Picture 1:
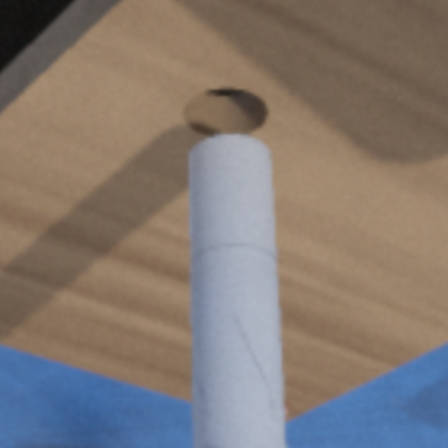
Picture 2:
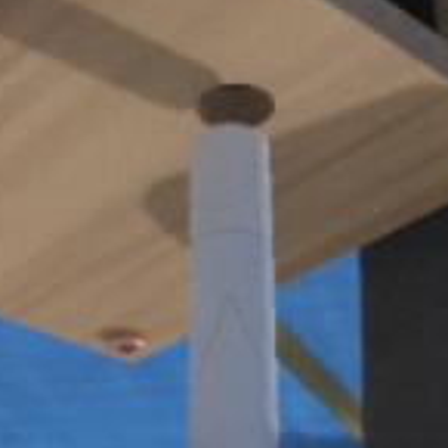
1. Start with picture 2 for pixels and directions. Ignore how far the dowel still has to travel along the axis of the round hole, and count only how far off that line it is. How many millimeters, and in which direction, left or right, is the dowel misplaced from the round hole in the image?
0.7 mm, left
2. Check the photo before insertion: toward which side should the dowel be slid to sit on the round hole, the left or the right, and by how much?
The right, 0.7 mm
